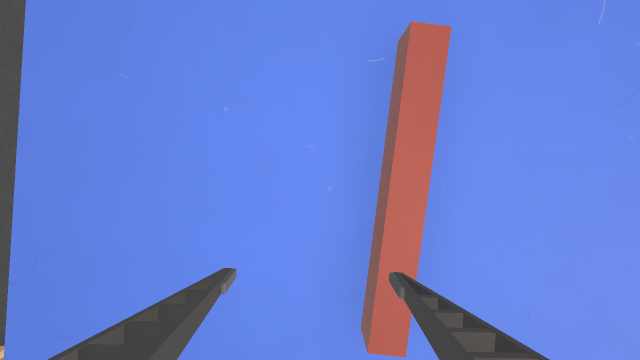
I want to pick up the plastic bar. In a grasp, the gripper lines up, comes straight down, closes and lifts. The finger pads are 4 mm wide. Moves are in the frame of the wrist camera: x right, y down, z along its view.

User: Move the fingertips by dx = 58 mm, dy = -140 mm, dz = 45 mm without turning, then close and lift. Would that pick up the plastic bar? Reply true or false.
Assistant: false

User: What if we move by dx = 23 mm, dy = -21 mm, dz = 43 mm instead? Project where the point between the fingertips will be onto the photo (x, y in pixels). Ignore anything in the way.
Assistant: [353, 216]

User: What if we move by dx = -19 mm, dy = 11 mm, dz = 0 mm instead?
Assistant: [269, 298]

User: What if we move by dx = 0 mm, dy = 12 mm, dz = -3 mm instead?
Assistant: [312, 305]

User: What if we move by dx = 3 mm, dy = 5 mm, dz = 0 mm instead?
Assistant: [318, 285]

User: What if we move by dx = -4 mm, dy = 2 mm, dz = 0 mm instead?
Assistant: [304, 280]

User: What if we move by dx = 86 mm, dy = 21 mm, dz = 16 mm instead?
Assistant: [485, 306]

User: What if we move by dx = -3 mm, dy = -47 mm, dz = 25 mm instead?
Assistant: [308, 171]

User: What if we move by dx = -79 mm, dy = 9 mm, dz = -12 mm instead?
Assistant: [116, 306]
